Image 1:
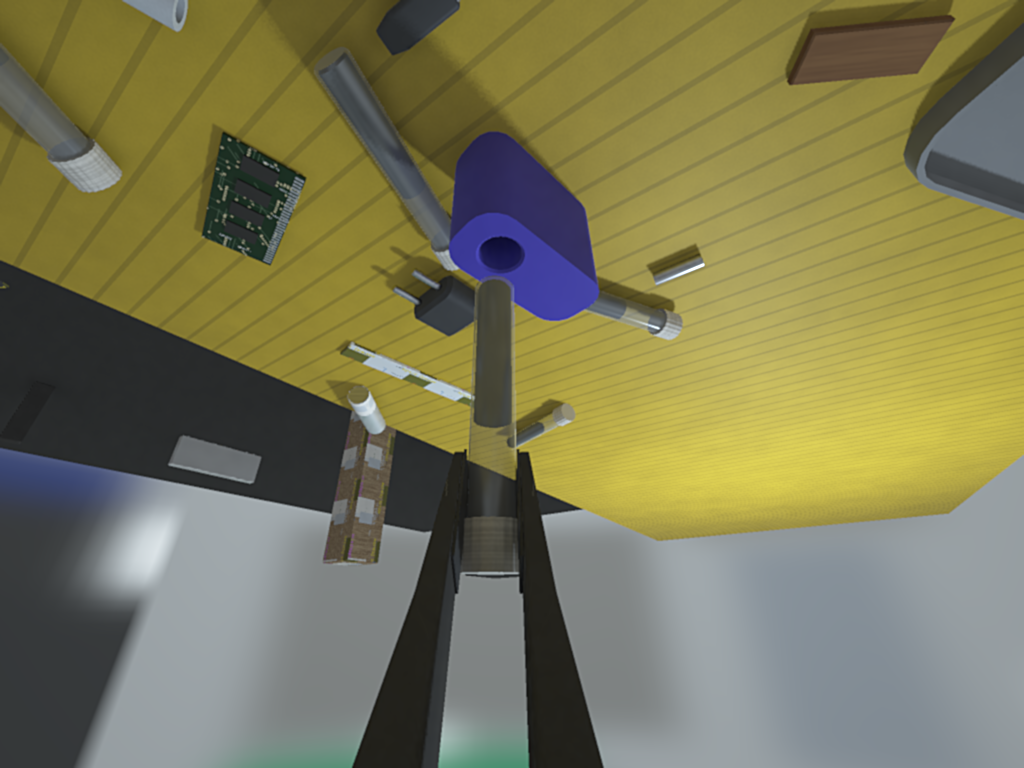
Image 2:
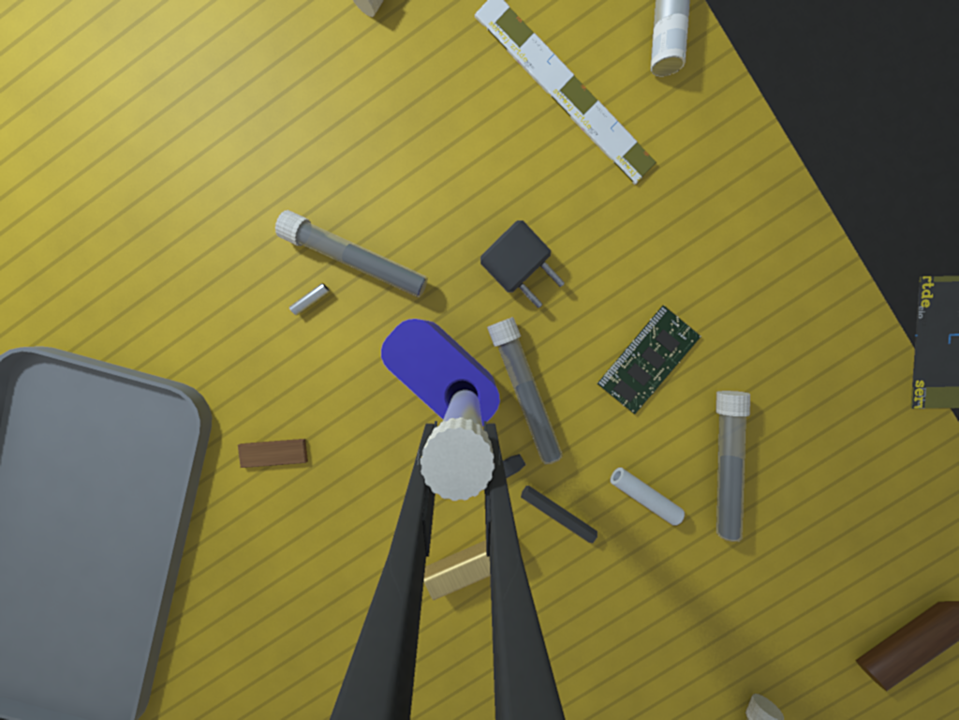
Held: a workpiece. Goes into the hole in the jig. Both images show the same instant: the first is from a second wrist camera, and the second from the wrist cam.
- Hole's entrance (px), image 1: (500, 255)
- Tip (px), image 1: (494, 287)
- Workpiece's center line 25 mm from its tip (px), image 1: (493, 345)
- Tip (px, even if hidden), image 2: (465, 404)
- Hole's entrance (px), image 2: (462, 396)
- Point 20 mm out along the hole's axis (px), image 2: (460, 404)
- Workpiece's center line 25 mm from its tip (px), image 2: (464, 413)
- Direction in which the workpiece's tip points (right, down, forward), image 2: [0.00, -0.02, 1.00]
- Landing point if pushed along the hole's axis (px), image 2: (466, 398)
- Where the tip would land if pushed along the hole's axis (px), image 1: (494, 254)

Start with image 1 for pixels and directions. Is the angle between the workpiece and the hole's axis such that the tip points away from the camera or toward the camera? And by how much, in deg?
3 deg toward

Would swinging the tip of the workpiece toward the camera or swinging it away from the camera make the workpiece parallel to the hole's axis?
Away

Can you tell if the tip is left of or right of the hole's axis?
Left

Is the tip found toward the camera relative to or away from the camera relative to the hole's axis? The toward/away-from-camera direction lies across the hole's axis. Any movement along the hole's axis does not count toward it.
Toward

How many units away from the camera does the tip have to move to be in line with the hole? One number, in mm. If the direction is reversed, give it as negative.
1
